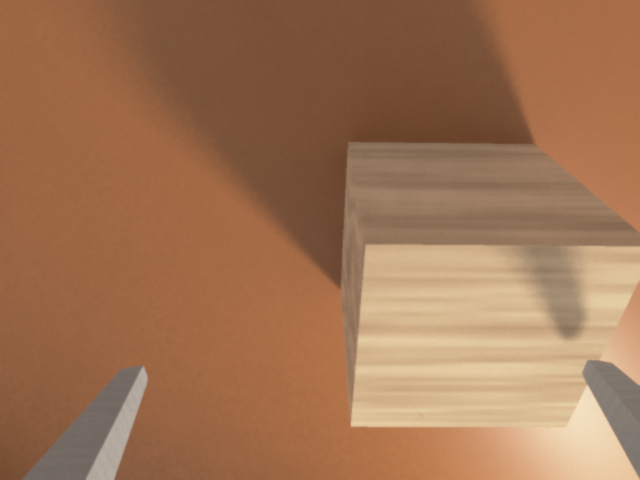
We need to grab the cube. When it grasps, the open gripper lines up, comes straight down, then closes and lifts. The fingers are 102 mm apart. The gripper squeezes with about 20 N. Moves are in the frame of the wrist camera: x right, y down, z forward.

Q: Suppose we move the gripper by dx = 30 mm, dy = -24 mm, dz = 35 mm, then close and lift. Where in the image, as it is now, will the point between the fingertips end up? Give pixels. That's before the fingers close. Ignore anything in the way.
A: (448, 258)

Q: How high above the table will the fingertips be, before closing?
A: 21 mm

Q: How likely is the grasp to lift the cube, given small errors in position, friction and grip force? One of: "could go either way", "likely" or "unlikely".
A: likely
